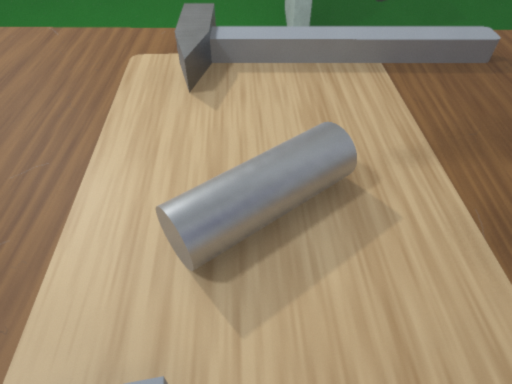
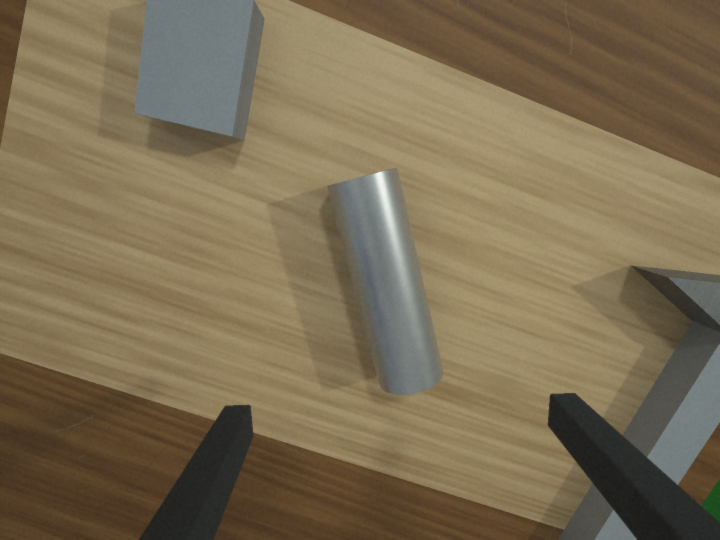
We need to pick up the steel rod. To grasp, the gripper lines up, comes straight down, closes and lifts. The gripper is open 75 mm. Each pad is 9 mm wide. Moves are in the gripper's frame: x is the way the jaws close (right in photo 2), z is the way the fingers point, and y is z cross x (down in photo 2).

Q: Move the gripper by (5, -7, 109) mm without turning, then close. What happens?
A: It's held firmly, and lifts cleanly.

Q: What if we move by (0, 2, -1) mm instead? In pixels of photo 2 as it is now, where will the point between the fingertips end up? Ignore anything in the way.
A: (401, 424)

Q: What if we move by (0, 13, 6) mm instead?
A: (398, 444)

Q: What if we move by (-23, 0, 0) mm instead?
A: (309, 419)
